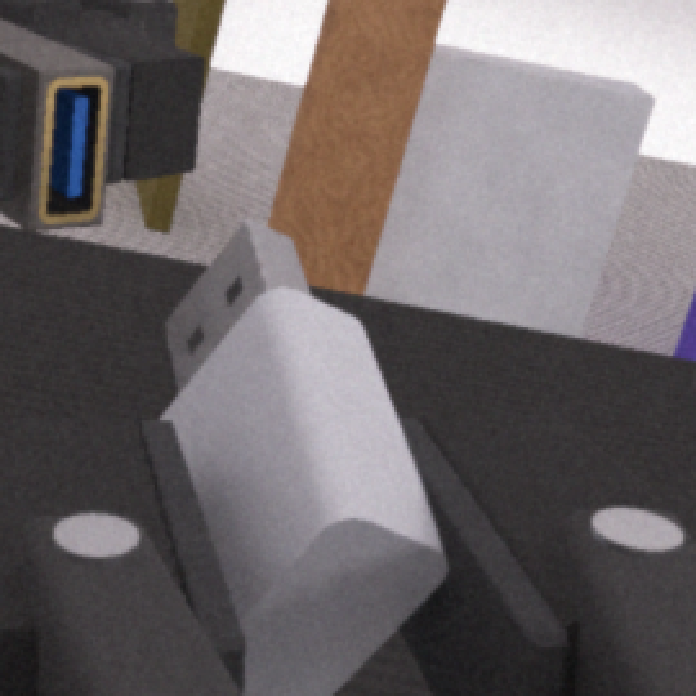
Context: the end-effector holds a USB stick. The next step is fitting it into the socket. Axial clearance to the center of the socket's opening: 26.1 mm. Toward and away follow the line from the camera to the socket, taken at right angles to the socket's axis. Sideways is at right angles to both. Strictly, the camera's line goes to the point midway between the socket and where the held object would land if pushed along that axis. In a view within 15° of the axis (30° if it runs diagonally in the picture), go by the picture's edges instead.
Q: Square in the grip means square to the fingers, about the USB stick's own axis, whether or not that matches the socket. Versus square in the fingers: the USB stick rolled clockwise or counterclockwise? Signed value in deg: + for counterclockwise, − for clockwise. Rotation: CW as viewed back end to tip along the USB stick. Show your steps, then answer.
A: Across its tip, its midline runs from (186, 333) to (270, 226)
Square in the fingers, that would run from (221, 341) to (233, 218)
So it's rolled about 29° clockwise
Final answer: -29
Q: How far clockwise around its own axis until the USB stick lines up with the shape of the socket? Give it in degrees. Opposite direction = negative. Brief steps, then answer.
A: Across its tip, its midline runs from (186, 333) to (270, 226)
Matched to the socket, that would run from (212, 340) to (243, 219)
So it's rolled about 22° clockwise
Final answer: -22
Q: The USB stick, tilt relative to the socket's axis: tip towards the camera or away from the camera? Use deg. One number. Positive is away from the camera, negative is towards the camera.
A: 12
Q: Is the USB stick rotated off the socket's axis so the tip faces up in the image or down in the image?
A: up
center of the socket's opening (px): (73, 150)
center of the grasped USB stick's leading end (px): (227, 281)
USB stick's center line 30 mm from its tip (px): (305, 575)
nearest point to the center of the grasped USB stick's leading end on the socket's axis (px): (232, 236)
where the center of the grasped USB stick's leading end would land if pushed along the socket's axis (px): (69, 188)
